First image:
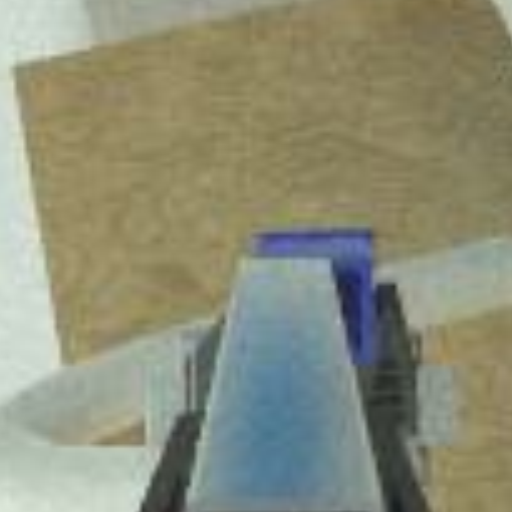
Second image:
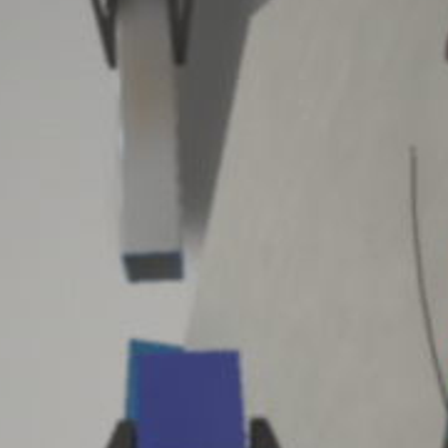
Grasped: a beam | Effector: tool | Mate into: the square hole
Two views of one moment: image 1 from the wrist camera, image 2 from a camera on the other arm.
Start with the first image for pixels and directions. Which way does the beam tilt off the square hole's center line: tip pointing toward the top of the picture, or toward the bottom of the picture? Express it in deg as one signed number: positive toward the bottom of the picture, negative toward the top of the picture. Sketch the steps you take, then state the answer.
Tip at [284, 304]
50 mm back along its center line: [284, 398]
If it were straight, that would be at [284, 398]
The difference has a component of 0.0 px toward the bottom of the picture
At about 8.1 px/mm, that's 0.0 / 8.1 = 0.0 mm
Its back end leans asin(0.0 / 50) = 0° that way
Answer: 0
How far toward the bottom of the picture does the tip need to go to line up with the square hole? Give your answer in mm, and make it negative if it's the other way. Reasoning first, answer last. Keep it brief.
Tip at [284, 304], square hole at [320, 313]
Gap along the axis ≈ 29.4 mm
Pushed straight in, it lands at [284, 269]
Its miss has a component of 43.2 px toward the top of the picture
Scale that way ≈ 5.19 px/mm
Offset = 43.2 / 5.19 = 8.3 mm
Answer: 8.3
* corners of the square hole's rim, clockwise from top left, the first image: [278, 274], [360, 271], [362, 351], [281, 354]
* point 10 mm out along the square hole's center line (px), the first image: [322, 325]
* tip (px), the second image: [154, 267]
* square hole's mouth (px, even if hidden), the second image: [186, 367]
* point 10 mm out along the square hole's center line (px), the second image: [184, 325]
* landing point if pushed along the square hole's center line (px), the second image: [158, 380]
